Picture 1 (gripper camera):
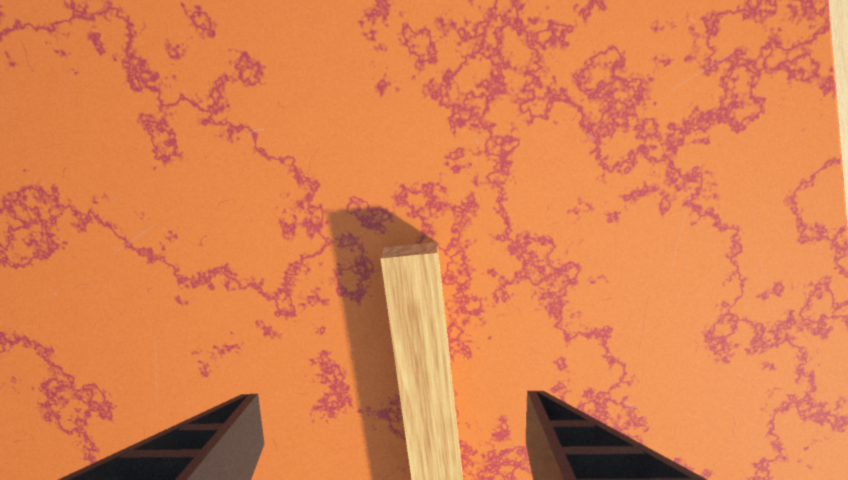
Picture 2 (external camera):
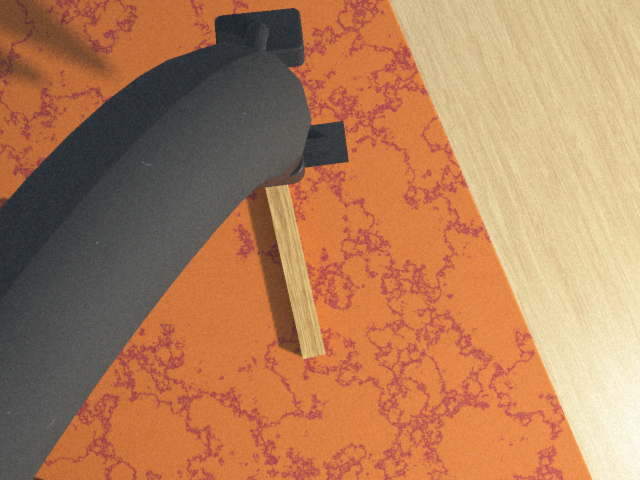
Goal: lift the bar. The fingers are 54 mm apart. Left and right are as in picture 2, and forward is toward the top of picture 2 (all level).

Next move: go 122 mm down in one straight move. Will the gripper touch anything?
Yes.
